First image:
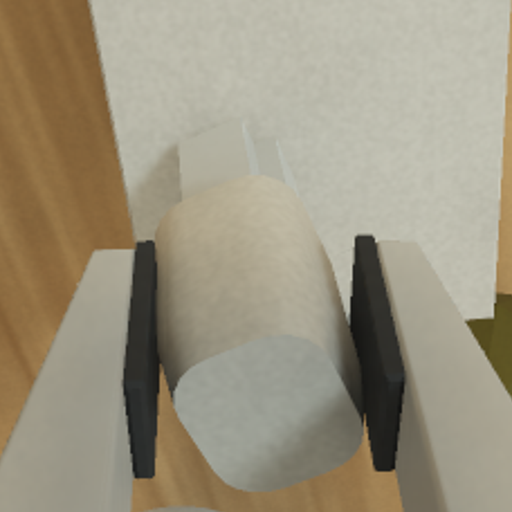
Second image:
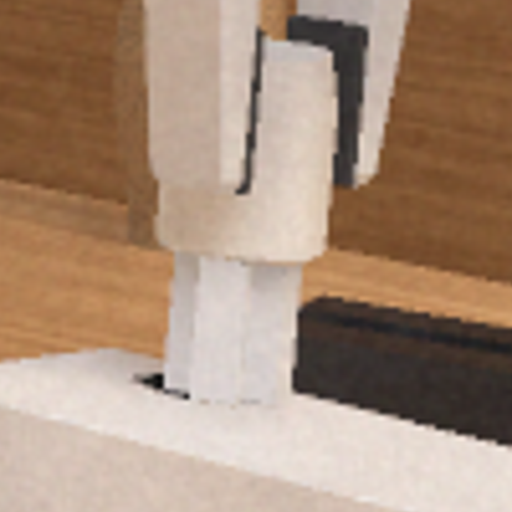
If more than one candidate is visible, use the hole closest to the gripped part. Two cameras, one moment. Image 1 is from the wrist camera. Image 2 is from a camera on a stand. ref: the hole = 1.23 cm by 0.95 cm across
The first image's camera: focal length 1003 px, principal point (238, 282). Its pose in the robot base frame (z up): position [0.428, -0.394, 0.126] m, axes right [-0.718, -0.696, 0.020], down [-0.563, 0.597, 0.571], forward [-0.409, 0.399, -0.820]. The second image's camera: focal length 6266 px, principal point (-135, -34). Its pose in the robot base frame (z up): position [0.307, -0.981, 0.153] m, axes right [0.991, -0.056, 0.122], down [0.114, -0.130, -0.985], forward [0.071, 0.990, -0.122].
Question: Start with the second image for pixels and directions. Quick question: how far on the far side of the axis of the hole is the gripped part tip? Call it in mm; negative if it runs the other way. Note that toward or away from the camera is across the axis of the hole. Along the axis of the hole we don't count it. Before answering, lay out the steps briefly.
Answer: The second image: tip at (226, 392), hole at (195, 388)
The first image: tip at (233, 176), hole at (224, 213)
Let g be the gap along the axis, d the offset away from the second image's camera, and s the offset to the right in the second image
s ≈ 3.2 mm
In the second image it looks 0.0 mm out along the axis: 0.98 g + 0.18 d = 0.0
In the first image it looks 0.9 mm across the axis (right is positive): -0.79 d - 0.61 s = 0.9
Solving: g = 0.7 mm, d = -3.6 mm
Final answer: -3.6
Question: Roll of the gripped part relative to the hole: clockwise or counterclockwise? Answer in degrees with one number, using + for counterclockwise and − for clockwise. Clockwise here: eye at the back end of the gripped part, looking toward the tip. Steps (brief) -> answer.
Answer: Across its tip, its midline runs from (171, 384) to (281, 401)
Matched to the hole, that would run from (179, 381) to (274, 404)
So it's rolled about 18° counterclockwise
Final answer: +18
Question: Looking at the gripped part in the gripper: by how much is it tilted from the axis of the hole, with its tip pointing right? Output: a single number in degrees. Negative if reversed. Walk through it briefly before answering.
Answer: Tip at (226, 392)
10 mm back along its center line: (235, 296)
If it were straight, that would be at (239, 295)
The difference has a component of 3.8 px left
At about 9.92 px/mm, that's 3.8 / 9.92 = 0.4 mm
Its back end leans asin(0.4 / 10) = 2° that way, so its tip points right
Final answer: +2
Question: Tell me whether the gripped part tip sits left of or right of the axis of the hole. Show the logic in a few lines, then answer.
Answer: Tip at (226, 392), hole at (195, 388)
Gap along the axis ≈ 0.7 mm
Pushed straight in, it lands at (225, 399)
Its miss has a component of 31.4 px right
Scale that way ≈ 9.87 px/mm
Offset = 31.4 / 9.87 = 3.2 mm
Final answer: Right
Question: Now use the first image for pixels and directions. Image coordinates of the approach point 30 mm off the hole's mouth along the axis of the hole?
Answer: (228, 409)
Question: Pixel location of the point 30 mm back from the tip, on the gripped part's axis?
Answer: (262, 368)
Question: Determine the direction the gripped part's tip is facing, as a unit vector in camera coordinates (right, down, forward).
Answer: [-0.08, -0.57, 0.82]
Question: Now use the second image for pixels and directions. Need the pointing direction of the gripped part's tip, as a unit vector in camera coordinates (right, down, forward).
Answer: [-0.08, 0.98, 0.16]
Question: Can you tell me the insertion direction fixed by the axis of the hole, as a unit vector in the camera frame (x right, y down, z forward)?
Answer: [-0.12, 0.98, 0.12]
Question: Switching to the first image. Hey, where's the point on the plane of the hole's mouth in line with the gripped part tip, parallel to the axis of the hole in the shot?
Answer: (233, 172)
